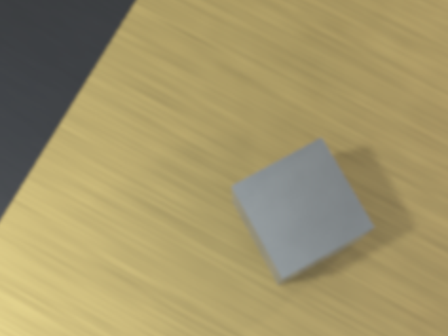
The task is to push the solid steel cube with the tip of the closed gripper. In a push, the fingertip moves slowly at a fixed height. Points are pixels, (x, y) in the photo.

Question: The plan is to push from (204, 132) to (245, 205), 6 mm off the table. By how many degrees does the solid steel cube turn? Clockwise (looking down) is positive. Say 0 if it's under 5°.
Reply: -33
